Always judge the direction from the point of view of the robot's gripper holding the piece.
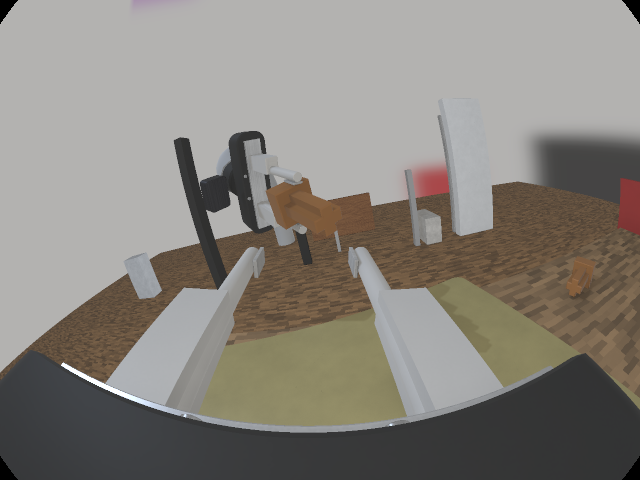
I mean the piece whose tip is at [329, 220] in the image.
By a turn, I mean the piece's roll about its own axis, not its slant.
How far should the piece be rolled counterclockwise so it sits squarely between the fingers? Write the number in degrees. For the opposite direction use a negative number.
+11.0
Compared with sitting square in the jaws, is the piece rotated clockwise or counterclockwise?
Clockwise
